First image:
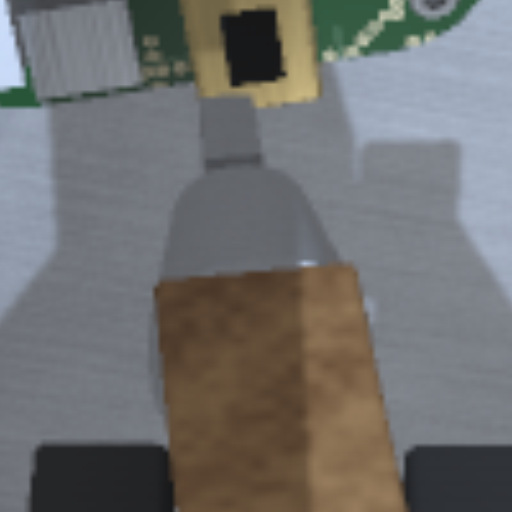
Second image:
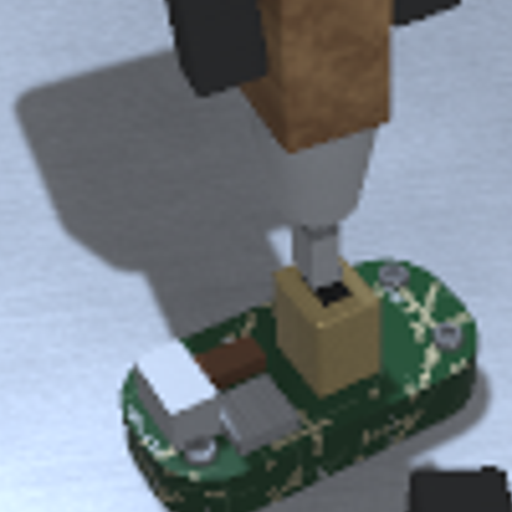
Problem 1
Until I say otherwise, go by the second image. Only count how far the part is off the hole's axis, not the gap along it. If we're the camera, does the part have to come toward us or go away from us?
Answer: away from us
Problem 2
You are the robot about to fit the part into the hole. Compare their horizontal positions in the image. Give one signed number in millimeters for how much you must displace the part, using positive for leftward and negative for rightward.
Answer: -1.1 mm
